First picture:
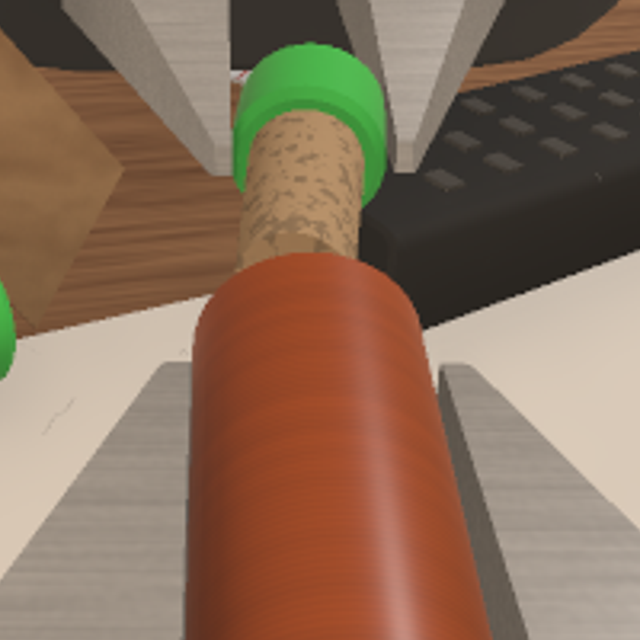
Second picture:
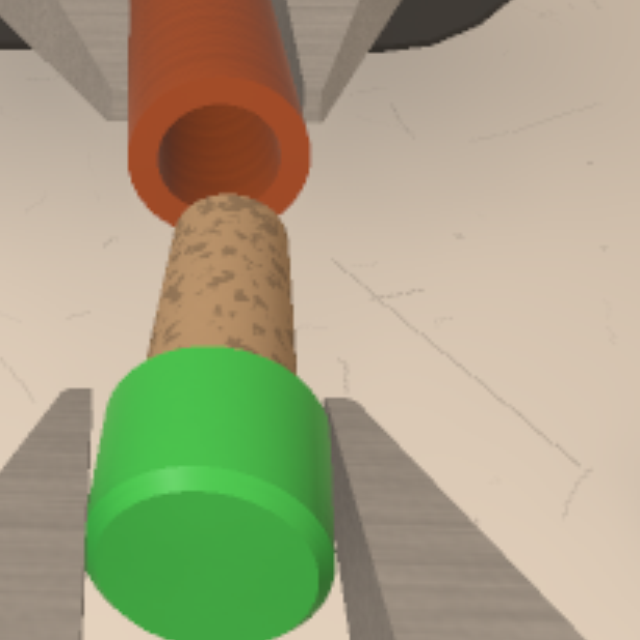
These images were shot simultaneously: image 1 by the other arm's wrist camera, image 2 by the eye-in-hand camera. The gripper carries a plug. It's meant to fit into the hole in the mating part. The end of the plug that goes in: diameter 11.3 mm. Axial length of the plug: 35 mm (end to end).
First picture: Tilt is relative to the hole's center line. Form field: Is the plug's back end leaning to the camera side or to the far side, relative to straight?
The back end leans 4° to the far side.

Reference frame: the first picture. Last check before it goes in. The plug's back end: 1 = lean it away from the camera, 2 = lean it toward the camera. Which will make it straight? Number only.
2

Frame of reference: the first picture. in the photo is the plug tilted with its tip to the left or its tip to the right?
left

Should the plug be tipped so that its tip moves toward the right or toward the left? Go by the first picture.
Its tip should move toward the right.

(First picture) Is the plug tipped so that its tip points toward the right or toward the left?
Its tip points toward the left.

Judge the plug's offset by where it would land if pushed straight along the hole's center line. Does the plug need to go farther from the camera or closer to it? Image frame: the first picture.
Closer to the camera, by 2.1 mm.

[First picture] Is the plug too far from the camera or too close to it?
Too far from the camera, by 2.1 mm.

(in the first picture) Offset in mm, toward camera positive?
-2.1 mm

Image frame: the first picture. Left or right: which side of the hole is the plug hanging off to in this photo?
left

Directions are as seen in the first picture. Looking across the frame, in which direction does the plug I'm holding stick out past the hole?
To the left.

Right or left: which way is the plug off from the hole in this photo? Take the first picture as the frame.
It's off to the left.
